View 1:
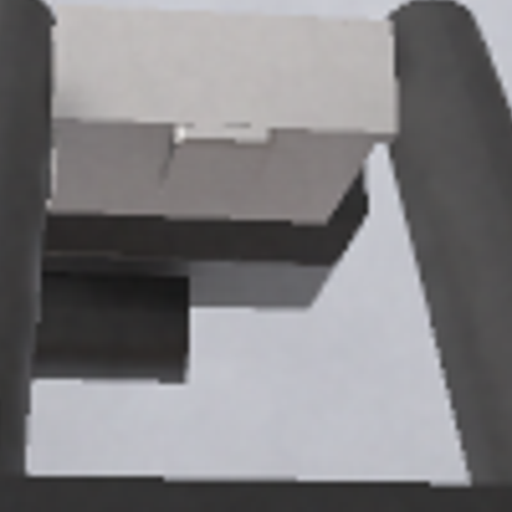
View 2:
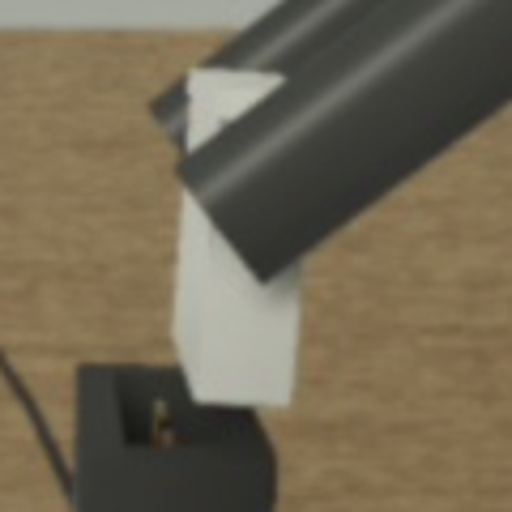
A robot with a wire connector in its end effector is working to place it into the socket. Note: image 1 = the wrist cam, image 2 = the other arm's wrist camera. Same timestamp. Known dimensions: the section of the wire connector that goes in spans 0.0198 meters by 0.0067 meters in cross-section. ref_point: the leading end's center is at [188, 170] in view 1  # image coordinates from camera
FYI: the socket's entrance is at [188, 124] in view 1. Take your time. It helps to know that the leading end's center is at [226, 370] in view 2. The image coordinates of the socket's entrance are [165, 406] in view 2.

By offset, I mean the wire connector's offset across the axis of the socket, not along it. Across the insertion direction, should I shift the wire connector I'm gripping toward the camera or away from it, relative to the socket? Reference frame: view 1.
I should shift it away from the camera.
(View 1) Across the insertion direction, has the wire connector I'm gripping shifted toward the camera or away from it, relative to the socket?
It has shifted toward the camera.
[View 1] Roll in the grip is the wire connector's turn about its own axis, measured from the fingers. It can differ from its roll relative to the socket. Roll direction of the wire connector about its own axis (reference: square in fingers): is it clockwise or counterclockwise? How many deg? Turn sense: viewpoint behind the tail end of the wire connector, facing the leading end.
0°
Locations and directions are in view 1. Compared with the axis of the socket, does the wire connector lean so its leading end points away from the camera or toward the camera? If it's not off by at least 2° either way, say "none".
Away
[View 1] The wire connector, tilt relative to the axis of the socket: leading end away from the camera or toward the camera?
Away
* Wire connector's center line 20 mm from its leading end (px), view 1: [221, 79]
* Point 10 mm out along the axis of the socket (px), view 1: [204, 74]
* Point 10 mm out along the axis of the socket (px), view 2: [169, 279]
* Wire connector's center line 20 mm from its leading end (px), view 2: [248, 110]
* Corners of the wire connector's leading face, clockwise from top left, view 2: [172, 337], [252, 341], [289, 409], [194, 403]
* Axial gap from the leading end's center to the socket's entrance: 3 mm
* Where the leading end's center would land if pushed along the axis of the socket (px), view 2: [224, 408]
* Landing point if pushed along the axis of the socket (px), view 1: [183, 184]
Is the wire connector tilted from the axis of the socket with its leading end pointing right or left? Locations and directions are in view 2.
Left
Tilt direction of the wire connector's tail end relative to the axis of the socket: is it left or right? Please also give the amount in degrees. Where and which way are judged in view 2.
Right, 3°
